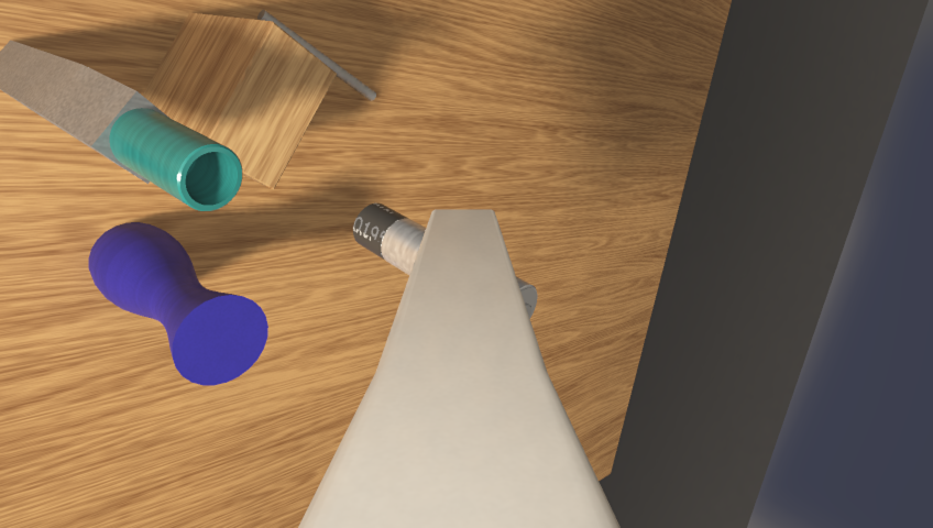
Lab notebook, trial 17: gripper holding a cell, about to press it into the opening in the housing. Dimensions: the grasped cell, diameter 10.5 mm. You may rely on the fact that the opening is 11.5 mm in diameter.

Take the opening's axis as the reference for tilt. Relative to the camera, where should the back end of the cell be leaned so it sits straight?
Away from the camera

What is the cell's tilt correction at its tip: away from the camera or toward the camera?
The tip needs 3° toward the camera.

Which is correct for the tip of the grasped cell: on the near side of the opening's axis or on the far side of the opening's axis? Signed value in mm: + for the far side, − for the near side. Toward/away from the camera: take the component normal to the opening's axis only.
26

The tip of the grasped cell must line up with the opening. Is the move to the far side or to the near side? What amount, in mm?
near side, 26 mm

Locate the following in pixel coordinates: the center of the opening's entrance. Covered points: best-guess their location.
(212, 178)

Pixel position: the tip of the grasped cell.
(370, 224)

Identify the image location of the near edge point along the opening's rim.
(189, 167)

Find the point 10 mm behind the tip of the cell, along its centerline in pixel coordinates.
(400, 241)

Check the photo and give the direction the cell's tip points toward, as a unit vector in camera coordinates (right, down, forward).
[-0.72, -0.40, 0.57]

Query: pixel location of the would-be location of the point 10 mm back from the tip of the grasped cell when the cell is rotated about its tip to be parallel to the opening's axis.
(402, 240)

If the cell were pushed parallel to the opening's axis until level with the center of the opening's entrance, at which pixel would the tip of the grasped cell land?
(312, 194)
